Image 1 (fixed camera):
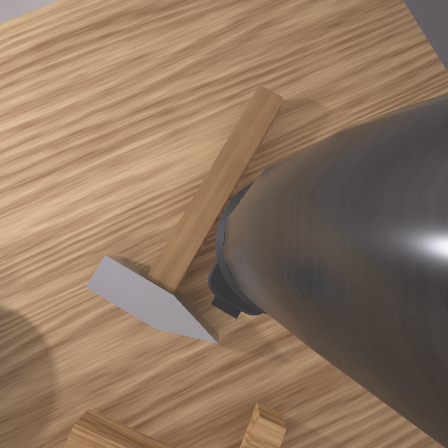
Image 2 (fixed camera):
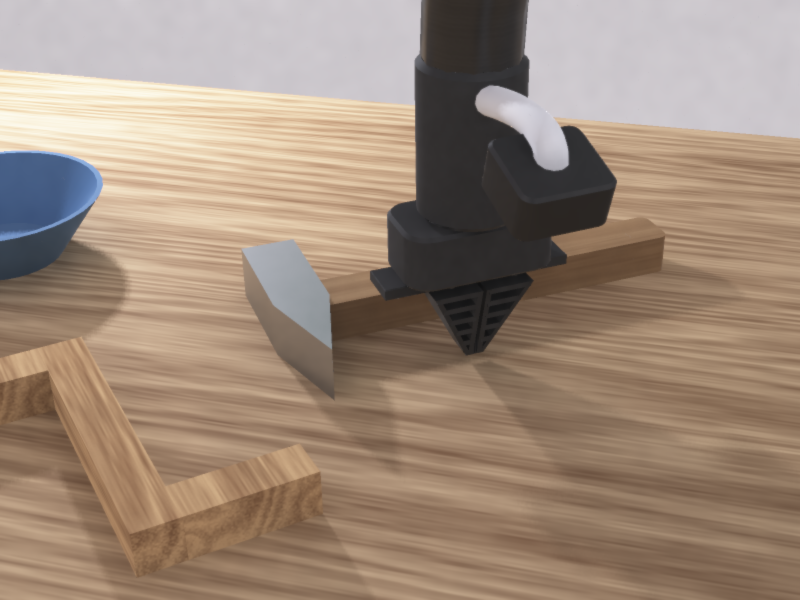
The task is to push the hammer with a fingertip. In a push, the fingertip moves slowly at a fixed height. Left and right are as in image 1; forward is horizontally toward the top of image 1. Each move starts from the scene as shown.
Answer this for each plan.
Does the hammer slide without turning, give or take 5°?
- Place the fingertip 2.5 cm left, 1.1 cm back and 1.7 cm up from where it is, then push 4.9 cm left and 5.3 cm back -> No.
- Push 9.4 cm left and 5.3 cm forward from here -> No.
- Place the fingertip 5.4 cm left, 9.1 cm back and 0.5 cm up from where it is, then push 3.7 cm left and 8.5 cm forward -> No.
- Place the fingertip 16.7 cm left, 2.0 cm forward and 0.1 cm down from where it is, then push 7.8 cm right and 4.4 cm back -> Yes.
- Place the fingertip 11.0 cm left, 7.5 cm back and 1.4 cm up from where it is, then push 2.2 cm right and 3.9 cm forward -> Yes.
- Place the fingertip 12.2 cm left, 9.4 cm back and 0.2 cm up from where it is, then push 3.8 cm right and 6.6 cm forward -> Yes.
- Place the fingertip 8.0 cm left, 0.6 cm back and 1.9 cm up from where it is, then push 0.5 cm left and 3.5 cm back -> Yes.
